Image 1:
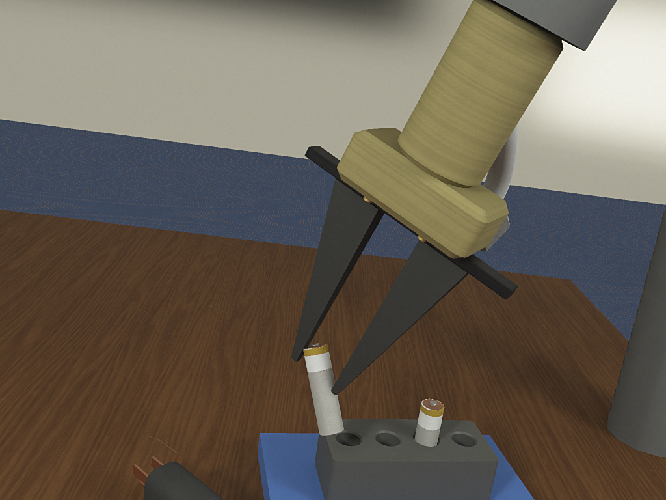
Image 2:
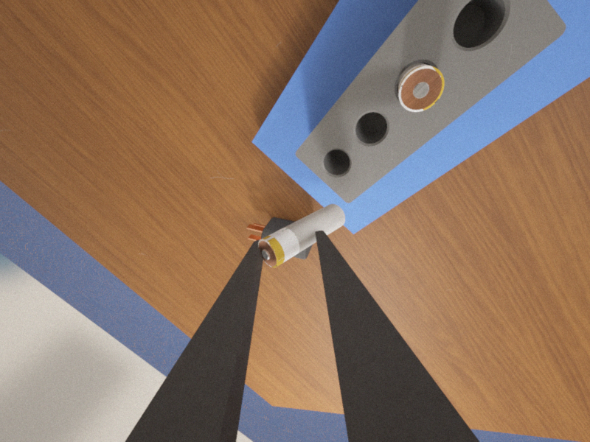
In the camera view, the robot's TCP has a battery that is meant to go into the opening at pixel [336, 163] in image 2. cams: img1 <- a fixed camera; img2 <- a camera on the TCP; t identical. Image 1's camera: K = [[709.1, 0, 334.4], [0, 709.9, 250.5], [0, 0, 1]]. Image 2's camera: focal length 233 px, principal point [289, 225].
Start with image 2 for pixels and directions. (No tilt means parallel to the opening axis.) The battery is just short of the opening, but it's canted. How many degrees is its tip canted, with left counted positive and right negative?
-26°
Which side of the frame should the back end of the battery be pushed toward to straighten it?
Right
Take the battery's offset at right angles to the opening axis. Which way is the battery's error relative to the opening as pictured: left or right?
Right
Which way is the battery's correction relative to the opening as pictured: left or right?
Left
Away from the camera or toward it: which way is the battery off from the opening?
away
